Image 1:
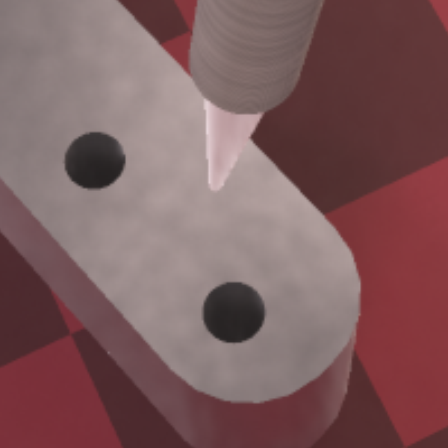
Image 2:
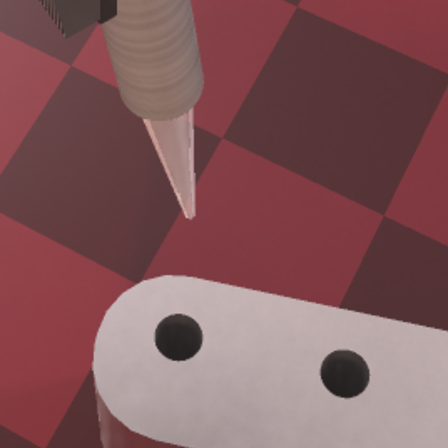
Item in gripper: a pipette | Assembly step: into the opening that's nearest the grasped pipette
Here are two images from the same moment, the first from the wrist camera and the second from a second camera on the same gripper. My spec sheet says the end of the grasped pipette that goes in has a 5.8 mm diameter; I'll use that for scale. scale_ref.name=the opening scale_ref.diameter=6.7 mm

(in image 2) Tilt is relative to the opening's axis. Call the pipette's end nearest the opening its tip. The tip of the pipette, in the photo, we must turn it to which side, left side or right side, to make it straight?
left

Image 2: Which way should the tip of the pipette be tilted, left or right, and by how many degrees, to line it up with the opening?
Left, 6.0 degrees

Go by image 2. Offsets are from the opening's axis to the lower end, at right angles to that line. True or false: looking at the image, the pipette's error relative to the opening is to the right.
True
